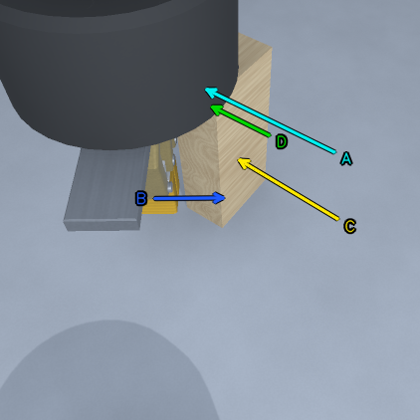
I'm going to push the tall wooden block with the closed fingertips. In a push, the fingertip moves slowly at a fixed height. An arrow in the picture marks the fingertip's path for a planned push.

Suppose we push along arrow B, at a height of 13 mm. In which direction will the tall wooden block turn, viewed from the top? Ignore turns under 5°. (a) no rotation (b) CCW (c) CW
b
